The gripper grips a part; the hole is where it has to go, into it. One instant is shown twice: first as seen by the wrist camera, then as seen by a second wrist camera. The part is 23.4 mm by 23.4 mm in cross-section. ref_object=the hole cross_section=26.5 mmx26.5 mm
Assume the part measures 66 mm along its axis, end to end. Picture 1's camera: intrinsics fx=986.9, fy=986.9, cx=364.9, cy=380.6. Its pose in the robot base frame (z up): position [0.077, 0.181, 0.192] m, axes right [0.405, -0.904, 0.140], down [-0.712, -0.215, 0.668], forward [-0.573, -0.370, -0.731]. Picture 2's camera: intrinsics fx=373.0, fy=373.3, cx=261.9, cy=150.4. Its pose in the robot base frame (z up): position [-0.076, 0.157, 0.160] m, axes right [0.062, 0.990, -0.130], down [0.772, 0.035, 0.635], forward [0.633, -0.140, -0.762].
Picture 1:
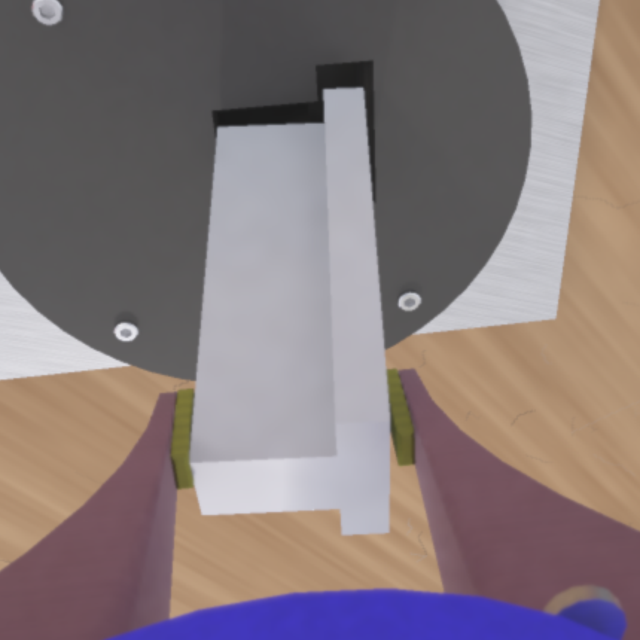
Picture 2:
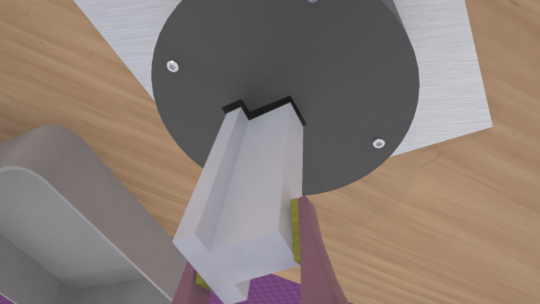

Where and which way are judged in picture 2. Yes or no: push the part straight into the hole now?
No. Tilt the part's tail end 9° away from the camera, pivoting on its tip. Then slide it straight in.
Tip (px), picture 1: (293, 153)
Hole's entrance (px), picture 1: (296, 142)
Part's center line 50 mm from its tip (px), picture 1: (293, 383)
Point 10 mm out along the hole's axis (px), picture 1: (302, 173)
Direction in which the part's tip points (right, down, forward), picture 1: [-0.05, -0.76, 0.65]
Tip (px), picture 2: (268, 127)
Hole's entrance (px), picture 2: (267, 122)
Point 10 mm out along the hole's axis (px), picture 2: (264, 138)
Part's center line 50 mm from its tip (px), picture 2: (252, 215)
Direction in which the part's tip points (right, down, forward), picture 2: [0.10, -0.52, 0.85]
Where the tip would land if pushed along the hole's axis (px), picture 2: (269, 121)
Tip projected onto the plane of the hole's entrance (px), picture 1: (291, 142)
